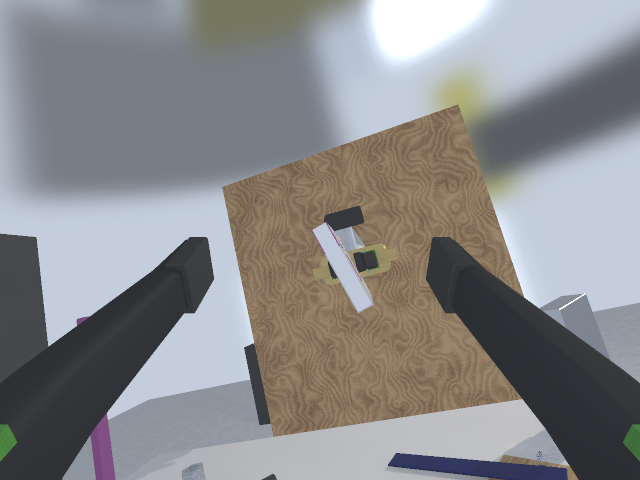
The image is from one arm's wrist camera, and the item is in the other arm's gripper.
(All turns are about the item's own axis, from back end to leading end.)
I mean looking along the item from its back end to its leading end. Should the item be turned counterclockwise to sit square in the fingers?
yes
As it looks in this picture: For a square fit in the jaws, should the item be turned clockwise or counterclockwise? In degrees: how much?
clockwise, 15°
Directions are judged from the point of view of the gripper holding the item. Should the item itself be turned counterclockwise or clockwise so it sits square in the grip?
counterclockwise
